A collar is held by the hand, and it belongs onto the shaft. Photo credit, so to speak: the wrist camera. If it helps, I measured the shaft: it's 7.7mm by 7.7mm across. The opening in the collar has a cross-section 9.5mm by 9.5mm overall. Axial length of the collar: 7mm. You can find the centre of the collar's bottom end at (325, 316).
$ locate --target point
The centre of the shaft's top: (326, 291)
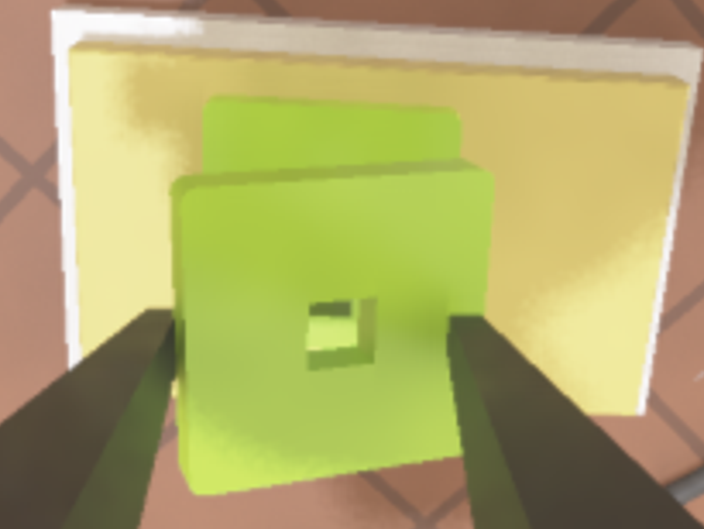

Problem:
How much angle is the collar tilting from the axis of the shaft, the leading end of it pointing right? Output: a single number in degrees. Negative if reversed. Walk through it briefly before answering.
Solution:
Leading end at (325, 316)
10 mm back along its center line: (351, 343)
If it were straight, that would be at (324, 344)
The difference has a component of 26.5 px right
At about 7.75 px/mm, that's 26.5 / 7.75 = 3.4 mm
Its rear end leans asin(3.4 / 10) = 20° that way, so its leading end points left
Answer: -20
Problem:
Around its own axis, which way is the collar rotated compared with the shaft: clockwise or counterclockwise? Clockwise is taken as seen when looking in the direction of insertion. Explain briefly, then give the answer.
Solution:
Across its leading end, its midline runs from (173, 333) to (464, 301)
Matched to the shaft, that would run from (173, 329) to (463, 305)
So it's rolled about 2° counterclockwise
Answer: counterclockwise
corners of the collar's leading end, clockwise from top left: (167, 175), (473, 156), (455, 433), (179, 474)
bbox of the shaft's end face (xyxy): [298, 264, 354, 317]
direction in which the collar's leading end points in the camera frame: [-0.37, -0.39, 0.84]
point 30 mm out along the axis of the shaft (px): (323, 373)
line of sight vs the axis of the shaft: 19°
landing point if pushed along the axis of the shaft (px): (326, 291)
